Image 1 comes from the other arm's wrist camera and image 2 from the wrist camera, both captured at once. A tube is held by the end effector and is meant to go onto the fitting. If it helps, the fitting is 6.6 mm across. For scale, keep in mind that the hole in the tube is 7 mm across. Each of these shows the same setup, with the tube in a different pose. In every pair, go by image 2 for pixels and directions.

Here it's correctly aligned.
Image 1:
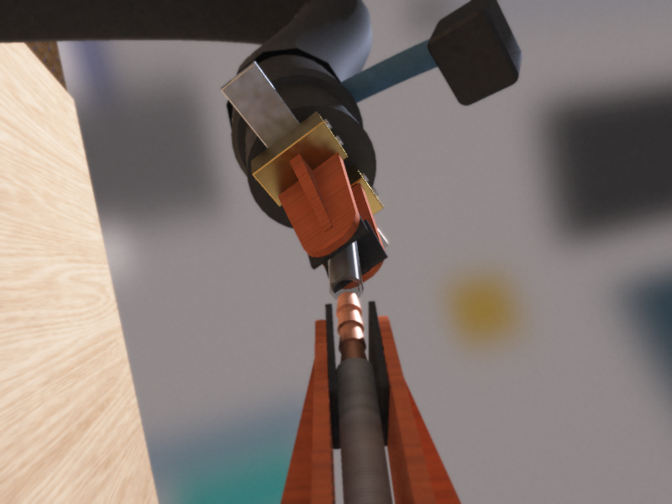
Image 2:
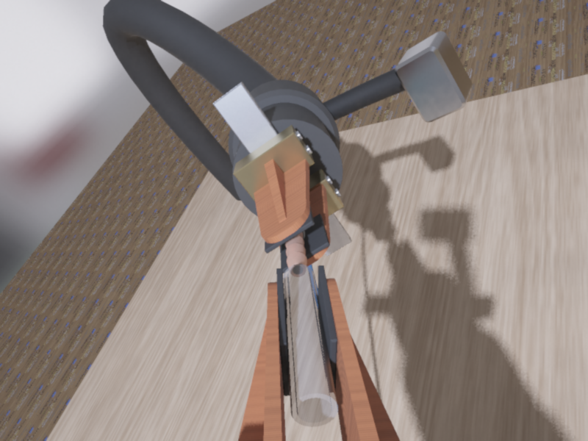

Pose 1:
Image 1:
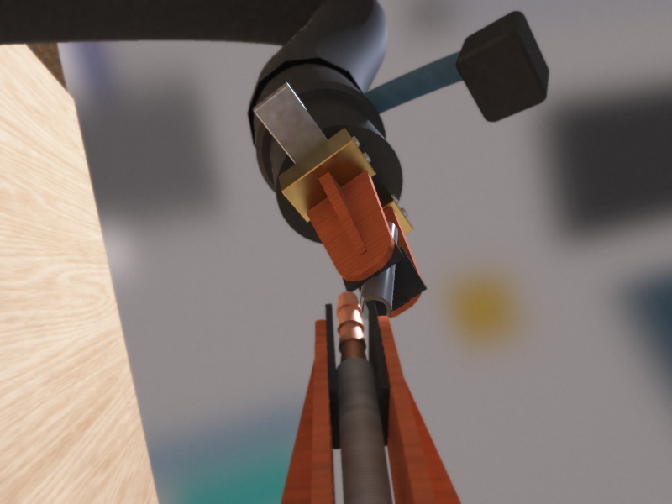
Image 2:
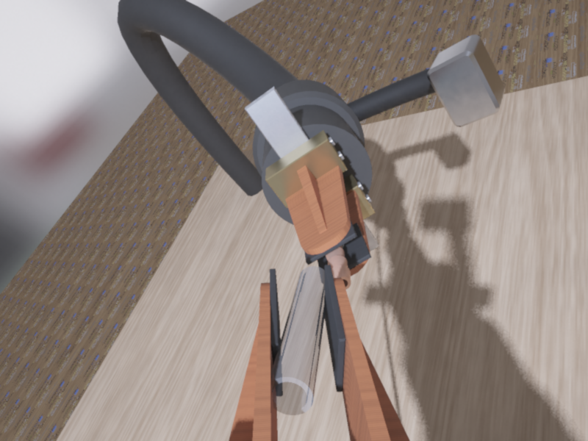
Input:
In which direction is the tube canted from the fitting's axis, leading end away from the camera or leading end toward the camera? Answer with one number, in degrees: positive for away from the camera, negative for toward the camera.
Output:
8
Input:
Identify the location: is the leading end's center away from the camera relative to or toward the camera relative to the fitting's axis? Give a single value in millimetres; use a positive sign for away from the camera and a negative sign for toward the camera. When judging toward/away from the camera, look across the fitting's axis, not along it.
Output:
-4.6
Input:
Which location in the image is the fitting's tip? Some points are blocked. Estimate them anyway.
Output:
(342, 283)
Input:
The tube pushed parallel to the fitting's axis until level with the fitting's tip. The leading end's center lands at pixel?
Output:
(313, 276)
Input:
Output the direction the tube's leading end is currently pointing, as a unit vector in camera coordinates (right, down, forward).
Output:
[0.15, -0.34, 0.93]

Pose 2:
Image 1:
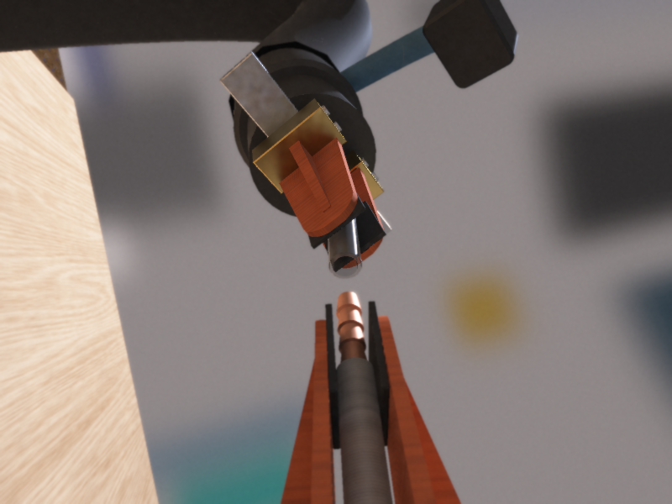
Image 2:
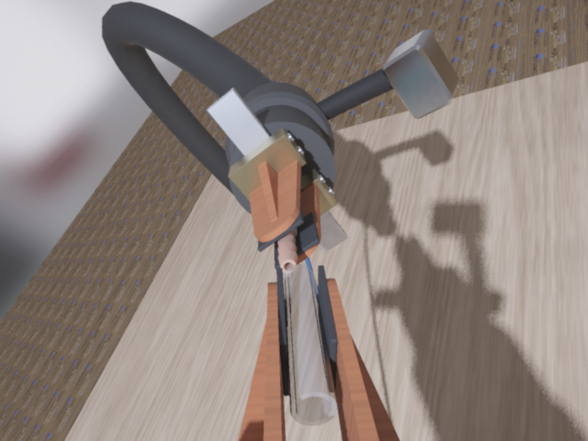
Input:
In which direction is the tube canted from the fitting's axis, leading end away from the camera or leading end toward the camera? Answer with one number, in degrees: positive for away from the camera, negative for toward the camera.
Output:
1
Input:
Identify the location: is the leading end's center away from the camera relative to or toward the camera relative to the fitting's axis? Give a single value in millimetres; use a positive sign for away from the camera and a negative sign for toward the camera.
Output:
-2.0
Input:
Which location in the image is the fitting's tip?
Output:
(288, 266)
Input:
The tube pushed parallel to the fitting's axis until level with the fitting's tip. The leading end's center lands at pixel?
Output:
(297, 260)
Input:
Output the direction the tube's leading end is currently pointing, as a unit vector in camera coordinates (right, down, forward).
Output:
[-0.04, -0.42, 0.91]
